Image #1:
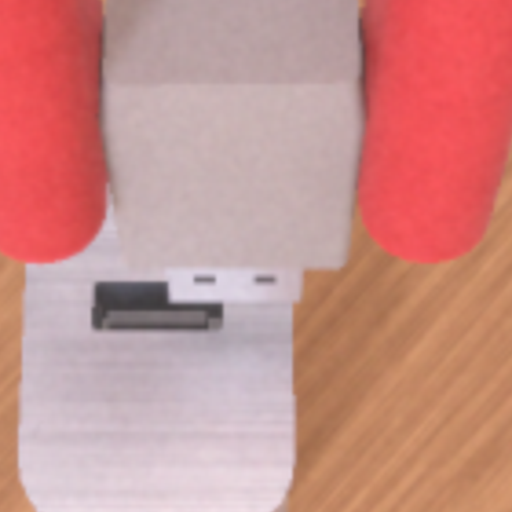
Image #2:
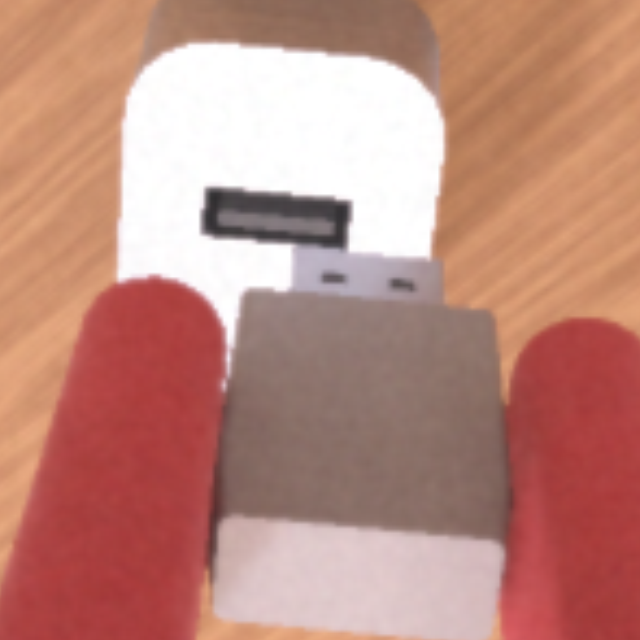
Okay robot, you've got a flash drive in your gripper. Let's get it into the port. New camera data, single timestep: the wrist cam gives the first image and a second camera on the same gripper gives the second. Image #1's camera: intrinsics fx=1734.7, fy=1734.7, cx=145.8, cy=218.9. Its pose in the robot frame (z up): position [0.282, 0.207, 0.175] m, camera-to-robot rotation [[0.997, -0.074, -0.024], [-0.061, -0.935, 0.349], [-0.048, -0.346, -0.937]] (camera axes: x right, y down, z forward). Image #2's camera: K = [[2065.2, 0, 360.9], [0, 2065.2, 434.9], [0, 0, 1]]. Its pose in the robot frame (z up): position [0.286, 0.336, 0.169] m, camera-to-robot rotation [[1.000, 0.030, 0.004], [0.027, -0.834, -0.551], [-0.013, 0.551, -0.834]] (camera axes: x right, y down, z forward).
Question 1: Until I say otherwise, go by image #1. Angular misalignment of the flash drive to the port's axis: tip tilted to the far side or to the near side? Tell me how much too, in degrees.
4 deg to the near side

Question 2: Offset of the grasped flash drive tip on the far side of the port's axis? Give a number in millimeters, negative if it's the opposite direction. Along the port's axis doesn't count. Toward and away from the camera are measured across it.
-0.6

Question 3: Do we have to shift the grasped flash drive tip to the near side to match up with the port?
No

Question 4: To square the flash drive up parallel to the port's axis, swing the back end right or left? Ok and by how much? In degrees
0 deg
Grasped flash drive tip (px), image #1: [235, 280]
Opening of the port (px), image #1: [157, 306]
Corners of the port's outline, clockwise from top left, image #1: [92, 281], [222, 281], [222, 331], [91, 331]
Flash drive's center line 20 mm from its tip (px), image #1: [233, 185]
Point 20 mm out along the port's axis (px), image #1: [147, 235]
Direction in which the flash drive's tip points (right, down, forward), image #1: [0.05, 0.41, 0.91]
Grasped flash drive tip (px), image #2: [365, 276]
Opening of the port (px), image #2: [276, 218]
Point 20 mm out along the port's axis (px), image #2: [263, 342]
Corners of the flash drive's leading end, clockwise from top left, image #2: [292, 243], [444, 258], [437, 309], [288, 294]
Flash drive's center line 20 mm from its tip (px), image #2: [362, 395]
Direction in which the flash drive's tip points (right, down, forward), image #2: [0.01, -0.49, 0.87]
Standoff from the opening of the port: 8.2 mm
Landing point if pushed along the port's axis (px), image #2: [366, 228]
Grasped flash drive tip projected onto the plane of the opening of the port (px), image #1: [235, 307]
